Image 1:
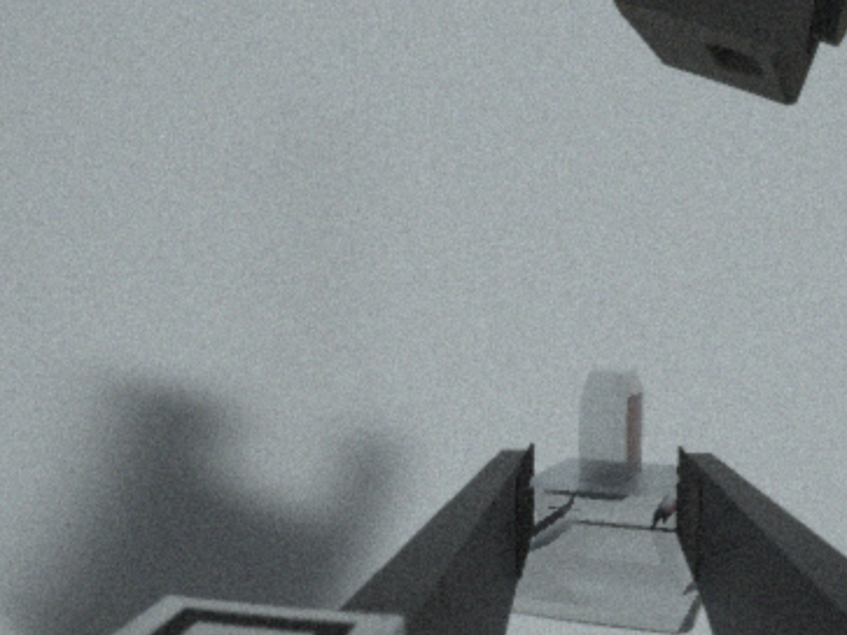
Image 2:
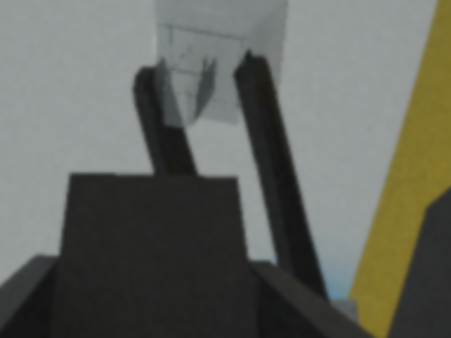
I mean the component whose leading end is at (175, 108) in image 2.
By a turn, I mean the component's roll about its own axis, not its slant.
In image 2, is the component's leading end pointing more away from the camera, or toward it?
Toward

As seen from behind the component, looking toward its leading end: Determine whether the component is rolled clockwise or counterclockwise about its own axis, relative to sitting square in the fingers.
Counterclockwise

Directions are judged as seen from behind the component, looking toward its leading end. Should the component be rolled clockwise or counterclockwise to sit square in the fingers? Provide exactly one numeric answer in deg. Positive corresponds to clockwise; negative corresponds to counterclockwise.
+17

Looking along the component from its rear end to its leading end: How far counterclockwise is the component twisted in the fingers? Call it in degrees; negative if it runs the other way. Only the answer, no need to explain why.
+17

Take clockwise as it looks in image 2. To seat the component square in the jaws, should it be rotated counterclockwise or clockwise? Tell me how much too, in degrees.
Counterclockwise, 17°
